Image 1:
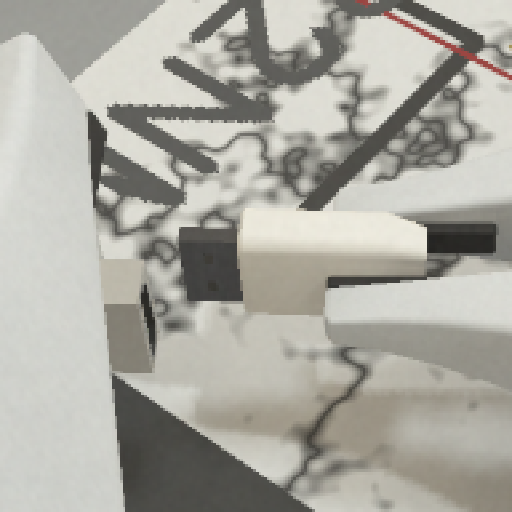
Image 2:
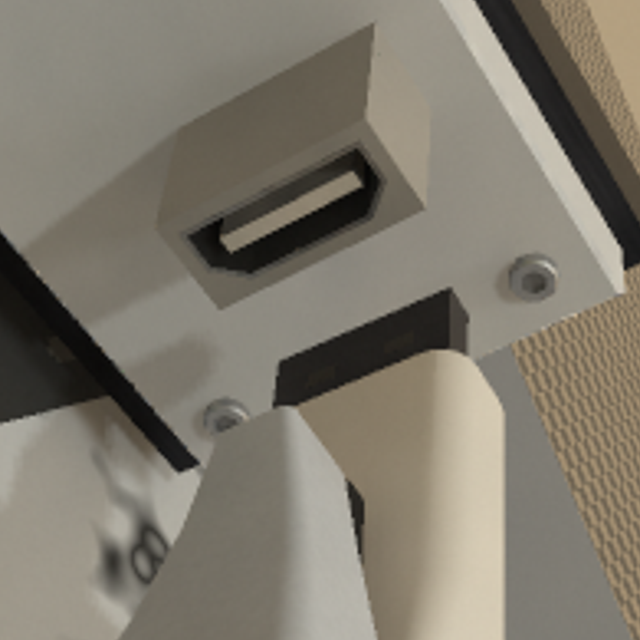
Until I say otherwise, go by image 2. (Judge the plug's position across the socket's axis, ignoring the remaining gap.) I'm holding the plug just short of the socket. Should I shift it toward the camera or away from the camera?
I should shift it toward the camera.

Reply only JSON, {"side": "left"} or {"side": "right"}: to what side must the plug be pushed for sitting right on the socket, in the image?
{"side": "left"}

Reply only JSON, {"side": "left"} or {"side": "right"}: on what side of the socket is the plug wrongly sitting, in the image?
{"side": "right"}

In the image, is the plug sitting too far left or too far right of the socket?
Right

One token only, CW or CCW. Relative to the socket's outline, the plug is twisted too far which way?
CW

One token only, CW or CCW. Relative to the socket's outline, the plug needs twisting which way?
CCW

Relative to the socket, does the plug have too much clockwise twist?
Yes.
